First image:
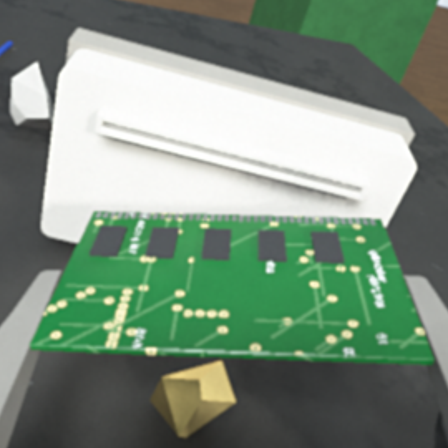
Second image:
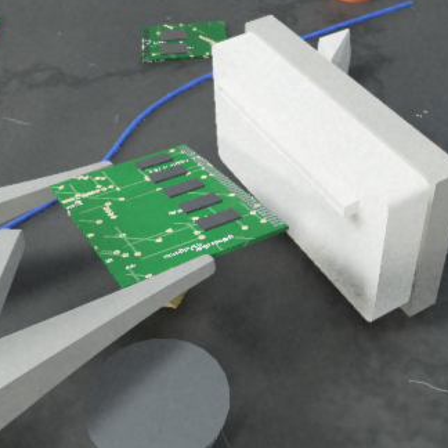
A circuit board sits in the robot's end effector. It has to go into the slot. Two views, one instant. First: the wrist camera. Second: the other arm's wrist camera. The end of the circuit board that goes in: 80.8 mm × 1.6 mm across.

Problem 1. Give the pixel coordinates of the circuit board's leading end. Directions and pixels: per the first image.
x=235, y=216
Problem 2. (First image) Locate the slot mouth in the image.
x=235, y=159
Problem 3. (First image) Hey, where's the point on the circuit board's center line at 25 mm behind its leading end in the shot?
x=233, y=266
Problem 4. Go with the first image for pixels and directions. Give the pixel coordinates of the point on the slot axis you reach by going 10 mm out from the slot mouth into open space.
x=235, y=175
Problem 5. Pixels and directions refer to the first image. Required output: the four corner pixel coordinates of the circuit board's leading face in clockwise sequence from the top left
x=100, y=210, x=374, y=217, x=373, y=222, x=100, y=215
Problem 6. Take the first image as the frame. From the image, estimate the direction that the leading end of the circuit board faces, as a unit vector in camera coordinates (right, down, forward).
[0.06, -0.51, 0.86]
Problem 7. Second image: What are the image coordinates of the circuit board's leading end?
x=231, y=181
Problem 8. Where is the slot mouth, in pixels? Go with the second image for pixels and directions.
x=274, y=143
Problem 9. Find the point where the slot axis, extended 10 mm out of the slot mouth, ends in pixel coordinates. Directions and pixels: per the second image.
x=250, y=153
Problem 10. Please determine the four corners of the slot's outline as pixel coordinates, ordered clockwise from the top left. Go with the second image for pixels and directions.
x=220, y=88, x=339, y=205, x=338, y=210, x=220, y=92
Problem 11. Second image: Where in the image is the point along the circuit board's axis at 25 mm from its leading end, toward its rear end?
x=167, y=202
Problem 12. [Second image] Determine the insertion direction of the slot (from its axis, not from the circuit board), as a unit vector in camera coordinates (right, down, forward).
[0.86, -0.37, 0.36]
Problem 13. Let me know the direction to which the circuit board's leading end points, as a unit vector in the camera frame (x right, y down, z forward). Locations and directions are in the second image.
[0.88, -0.30, 0.37]
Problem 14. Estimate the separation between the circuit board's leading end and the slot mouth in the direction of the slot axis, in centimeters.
1.99
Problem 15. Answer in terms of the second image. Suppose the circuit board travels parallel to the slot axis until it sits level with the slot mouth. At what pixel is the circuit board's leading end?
x=277, y=162
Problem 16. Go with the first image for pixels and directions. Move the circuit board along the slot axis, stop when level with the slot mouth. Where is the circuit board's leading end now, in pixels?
x=235, y=181
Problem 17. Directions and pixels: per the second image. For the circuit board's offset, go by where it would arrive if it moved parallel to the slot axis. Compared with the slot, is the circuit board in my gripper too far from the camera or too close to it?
It's too far from the camera.
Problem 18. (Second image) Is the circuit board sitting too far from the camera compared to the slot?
Yes
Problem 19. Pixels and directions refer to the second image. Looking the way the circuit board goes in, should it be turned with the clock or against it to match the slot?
With it
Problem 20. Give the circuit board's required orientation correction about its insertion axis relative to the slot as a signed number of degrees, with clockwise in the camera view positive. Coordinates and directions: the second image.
15°
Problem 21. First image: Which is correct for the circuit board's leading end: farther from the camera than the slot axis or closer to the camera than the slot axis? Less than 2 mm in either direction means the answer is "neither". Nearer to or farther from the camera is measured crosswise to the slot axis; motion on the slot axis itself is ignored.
farther
